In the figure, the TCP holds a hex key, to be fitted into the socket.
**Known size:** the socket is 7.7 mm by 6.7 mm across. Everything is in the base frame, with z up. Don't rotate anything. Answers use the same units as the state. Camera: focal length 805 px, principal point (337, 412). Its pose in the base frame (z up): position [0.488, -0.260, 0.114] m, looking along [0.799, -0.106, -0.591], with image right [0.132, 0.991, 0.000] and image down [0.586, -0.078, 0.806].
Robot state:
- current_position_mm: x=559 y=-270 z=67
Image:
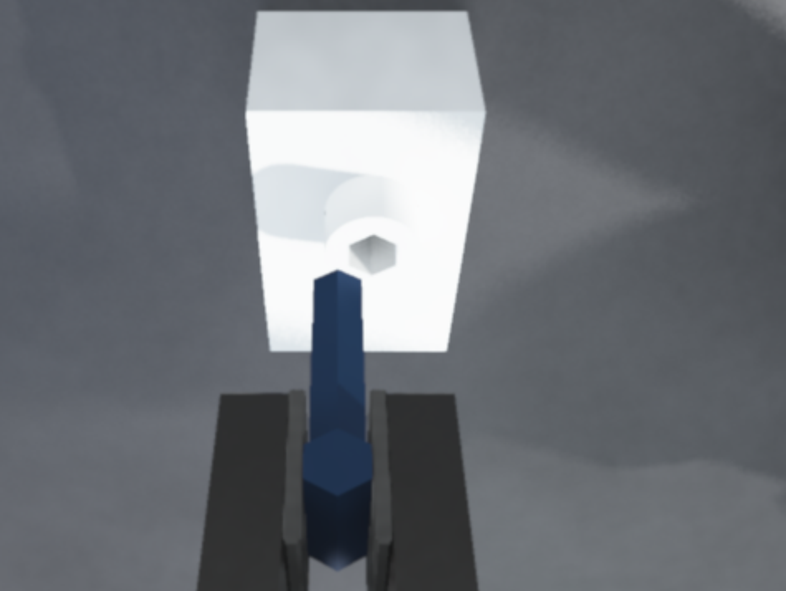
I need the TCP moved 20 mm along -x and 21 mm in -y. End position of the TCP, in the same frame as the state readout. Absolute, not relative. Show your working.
Now at x=559 y=-270 z=67
Move by x=-20 y=-21 z=0
x: 559 - 20 = 539
y: -270 - 21 = -291
z: 67 + 0 = 67
Answer: x=539 y=-291 z=67
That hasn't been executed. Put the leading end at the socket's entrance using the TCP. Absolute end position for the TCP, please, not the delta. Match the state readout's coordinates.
x=563 y=-266 z=58
